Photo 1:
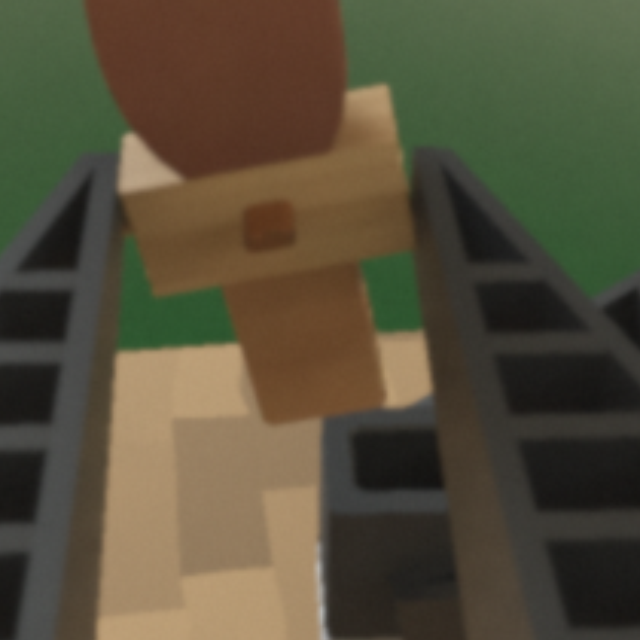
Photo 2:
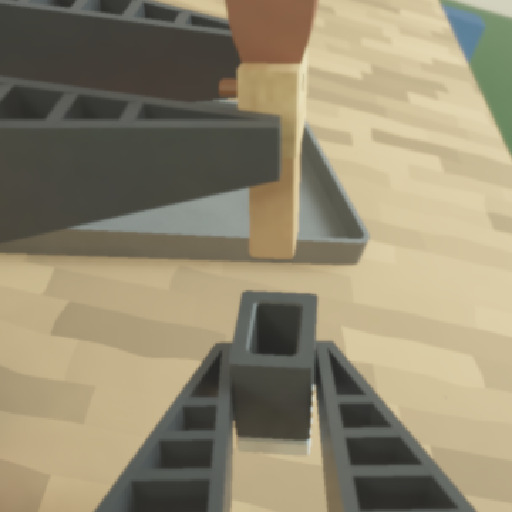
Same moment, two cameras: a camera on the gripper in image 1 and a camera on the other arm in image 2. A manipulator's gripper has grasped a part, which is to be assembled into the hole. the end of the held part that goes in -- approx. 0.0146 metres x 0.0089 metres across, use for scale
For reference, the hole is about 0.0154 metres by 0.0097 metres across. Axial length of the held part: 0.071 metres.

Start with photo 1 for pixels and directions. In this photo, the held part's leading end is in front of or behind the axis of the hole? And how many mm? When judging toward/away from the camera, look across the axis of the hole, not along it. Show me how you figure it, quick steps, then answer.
Photo 1: tip at (323, 390), hole at (417, 456)
Photo 2: tip at (274, 244), hole at (275, 326)
Let g be the gap along the axis, d the offset away from photo 1's camera, and s the offset to the right in photo 1
s ≈ -11.6 mm
In photo 1 it looks 6.3 mm out along the axis: 0.68 g + 0.74 d + 0.03 s = 6.3
In photo 2 it looks 0.2 mm across the axis (right is positive): 0.97 d - 0.23 s = 0.2
Solving: g = 12.5 mm, d = -2.5 mm
Final answer: In front, 2.5 mm

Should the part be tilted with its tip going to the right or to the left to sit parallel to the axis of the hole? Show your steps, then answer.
Tip at (323, 390)
50 mm back along its center line: (226, 32)
If it were straight, that would be at (335, 20)
The difference has a component of 107.0 px to the left
At about 10.22 px/mm, that's 107.0 / 10.22 = 10.5 mm
Its back end leans asin(10.5 / 50) = 12° that way, so its tip points to the right
Final answer: Left

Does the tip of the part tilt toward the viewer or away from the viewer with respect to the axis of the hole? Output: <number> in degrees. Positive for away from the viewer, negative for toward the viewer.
2

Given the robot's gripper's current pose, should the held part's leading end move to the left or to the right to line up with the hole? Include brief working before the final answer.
Tip at (323, 390), hole at (417, 456)
Gap along the axis ≈ 12.7 mm
Pushed straight in, it lands at (321, 465)
Its miss has a component of 95.0 px to the left
Scale that way ≈ 8.22 px/mm
Offset = 95.0 / 8.22 = 11.6 mm
Final answer: Right

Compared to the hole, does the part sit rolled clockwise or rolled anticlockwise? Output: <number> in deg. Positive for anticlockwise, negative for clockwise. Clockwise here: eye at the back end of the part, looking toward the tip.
0
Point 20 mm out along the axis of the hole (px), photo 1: (427, 335)
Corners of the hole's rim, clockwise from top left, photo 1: (351, 428), (473, 425), (485, 486), (357, 489)
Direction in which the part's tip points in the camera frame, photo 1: [0.21, 0.81, 0.54]
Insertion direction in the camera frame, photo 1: [0.00, 0.84, 0.55]
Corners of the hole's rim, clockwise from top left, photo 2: (256, 301), (300, 303), (296, 354), (248, 351)
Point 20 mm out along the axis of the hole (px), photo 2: (274, 250)
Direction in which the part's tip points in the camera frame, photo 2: [0.00, 0.85, 0.52]
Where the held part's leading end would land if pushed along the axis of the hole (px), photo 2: (275, 290)
